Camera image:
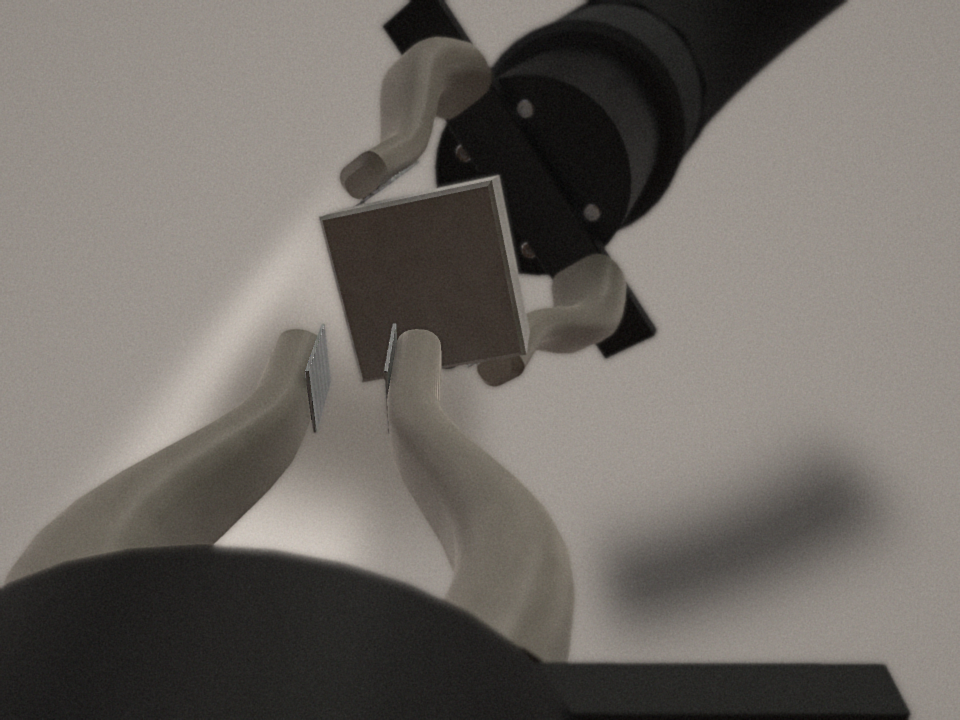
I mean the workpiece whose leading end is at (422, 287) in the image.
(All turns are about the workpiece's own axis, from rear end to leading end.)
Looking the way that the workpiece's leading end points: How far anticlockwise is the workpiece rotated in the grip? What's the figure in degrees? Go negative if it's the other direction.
+22.7
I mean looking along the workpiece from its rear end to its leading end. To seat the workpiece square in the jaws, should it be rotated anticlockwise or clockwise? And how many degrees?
22.7° clockwise
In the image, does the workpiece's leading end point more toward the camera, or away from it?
toward
